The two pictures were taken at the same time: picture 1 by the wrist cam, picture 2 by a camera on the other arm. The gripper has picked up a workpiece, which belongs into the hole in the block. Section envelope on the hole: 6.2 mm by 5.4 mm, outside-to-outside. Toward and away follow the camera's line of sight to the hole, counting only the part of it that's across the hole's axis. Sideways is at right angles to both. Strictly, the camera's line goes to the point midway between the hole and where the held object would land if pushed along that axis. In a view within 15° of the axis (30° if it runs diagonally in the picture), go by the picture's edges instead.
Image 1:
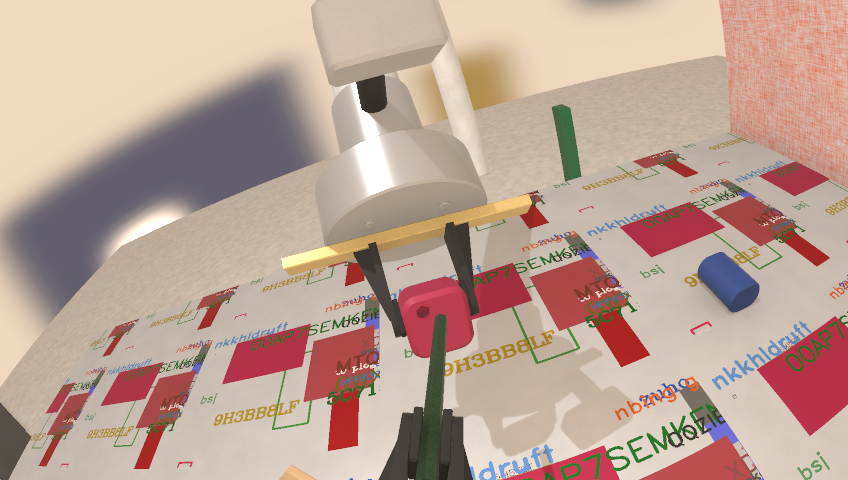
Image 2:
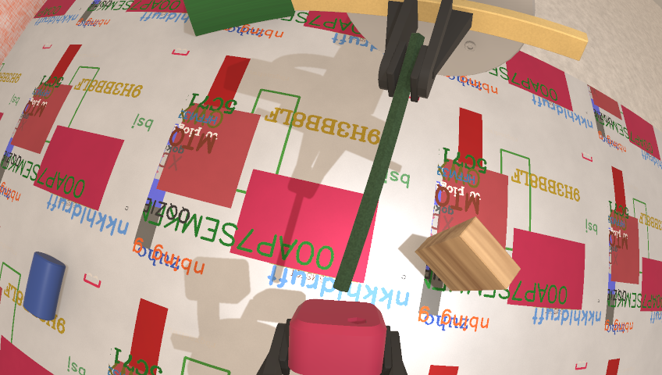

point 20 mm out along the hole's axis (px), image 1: (432, 332)
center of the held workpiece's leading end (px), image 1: (441, 318)
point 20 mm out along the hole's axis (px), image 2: (362, 253)
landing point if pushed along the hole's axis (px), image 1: (436, 310)
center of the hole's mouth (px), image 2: (357, 320)
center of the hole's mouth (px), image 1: (423, 312)
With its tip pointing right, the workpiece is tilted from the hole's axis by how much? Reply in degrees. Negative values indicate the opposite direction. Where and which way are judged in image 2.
-15
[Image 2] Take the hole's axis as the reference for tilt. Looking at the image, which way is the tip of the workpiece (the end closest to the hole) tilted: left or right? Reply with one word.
left
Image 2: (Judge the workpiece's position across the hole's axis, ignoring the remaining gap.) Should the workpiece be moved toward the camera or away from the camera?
toward the camera
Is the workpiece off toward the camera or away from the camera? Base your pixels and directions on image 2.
away from the camera
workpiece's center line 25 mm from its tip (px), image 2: (367, 207)
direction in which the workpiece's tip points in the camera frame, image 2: [-0.31, 0.95, -0.07]
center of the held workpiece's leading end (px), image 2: (340, 289)
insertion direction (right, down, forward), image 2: [-0.06, 1.00, -0.08]
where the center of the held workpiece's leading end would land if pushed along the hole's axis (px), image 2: (338, 318)
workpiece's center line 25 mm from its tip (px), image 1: (438, 351)
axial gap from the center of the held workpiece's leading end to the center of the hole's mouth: 9 mm
